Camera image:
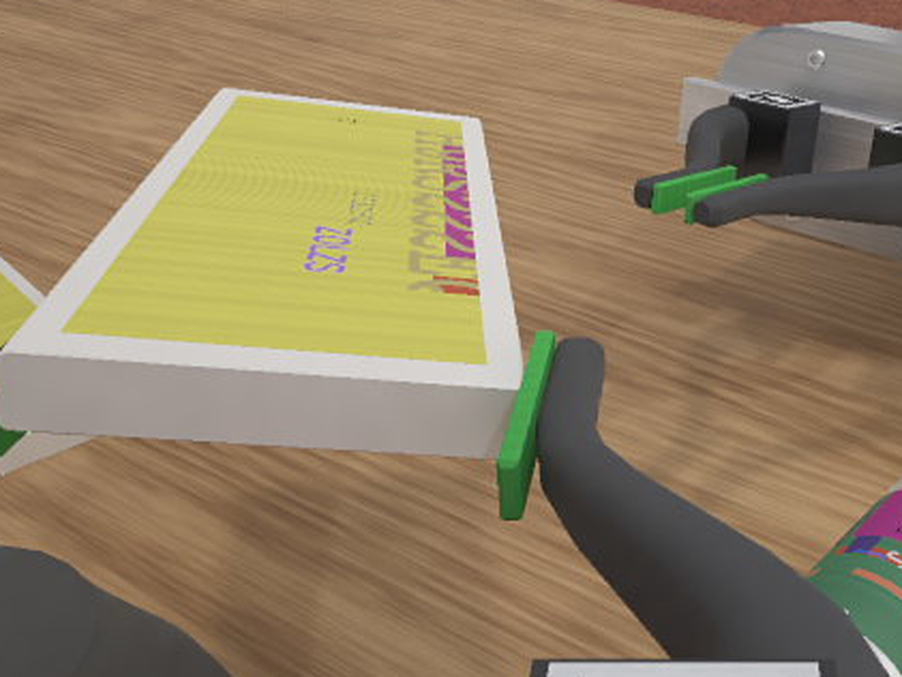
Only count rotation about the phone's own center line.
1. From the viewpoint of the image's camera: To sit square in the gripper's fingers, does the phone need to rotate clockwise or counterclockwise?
Counterclockwise
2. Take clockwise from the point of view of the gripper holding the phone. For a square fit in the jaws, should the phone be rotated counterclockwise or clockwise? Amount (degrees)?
10° counterclockwise
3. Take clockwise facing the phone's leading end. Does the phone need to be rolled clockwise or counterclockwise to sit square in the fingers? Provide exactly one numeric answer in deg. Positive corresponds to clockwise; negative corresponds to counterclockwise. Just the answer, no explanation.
10
